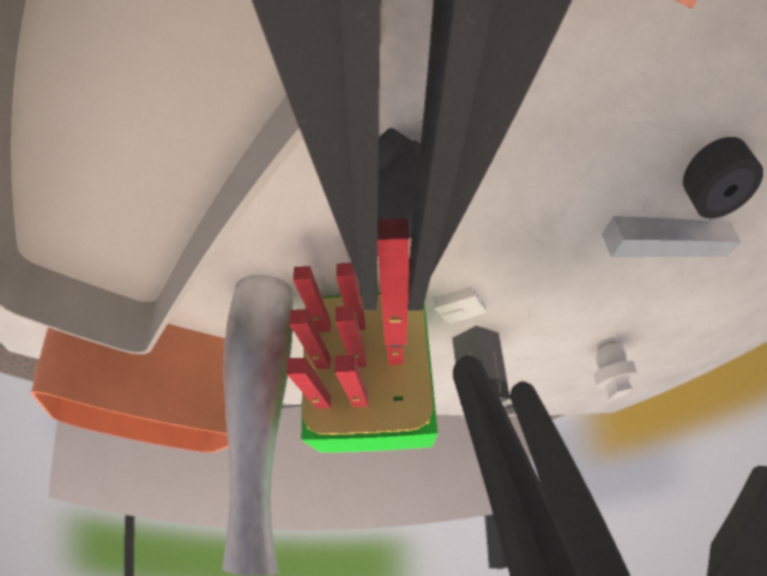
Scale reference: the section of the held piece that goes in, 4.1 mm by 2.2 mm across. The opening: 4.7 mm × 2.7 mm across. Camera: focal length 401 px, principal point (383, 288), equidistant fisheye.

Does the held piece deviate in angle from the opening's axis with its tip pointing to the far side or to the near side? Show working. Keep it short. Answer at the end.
If it were straight, the held piece would be seen about 23° from end-on
It's seen about 26° from end-on
Its tail end leans 26 - 23 = 3° to the far side, so its tip points to the near side
So: near side
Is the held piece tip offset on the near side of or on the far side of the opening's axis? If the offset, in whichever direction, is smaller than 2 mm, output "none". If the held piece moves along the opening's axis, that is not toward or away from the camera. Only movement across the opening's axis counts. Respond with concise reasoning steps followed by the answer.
Tip at (395, 344), opening at (398, 398)
Gap along the axis ≈ 56.9 mm
Pushed straight in, it lands at (399, 391)
Its miss has a component of 6.8 px to the far side
Scale that way ≈ 2.06 px/mm
Offset = 6.8 / 2.06 = 3.3 mm
So: far side
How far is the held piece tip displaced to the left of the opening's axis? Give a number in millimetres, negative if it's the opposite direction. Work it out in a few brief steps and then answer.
Tip at (395, 344), opening at (398, 398)
Gap along the axis ≈ 56.9 mm
Pushed straight in, it lands at (399, 391)
Its miss has a component of 1.5 px right
Scale that way ≈ 2.16 px/mm
Offset = 1.5 / 2.16 = 0.7 mm
So: -0.7
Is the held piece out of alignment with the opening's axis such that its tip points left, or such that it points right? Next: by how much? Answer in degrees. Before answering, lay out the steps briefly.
Tip at (395, 344)
50 mm back along its center line: (393, 249)
If it were straight, that would be at (389, 259)
The difference has a component of 4.8 px right
At about 4.38 px/mm, that's 4.8 / 4.38 = 1.1 mm
Its tail end leans asin(1.1 / 50) = 1° that way, so its tip points left
So: left, 1 deg
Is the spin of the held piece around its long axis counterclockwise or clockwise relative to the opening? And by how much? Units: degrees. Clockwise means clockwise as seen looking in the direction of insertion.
Can't tell exactly from this view: somewhere between 19 deg clockwise and 15 deg counterclockwise. A closer look or another angle would help.
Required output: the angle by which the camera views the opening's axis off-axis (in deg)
15 deg
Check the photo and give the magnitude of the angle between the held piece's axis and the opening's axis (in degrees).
3 deg
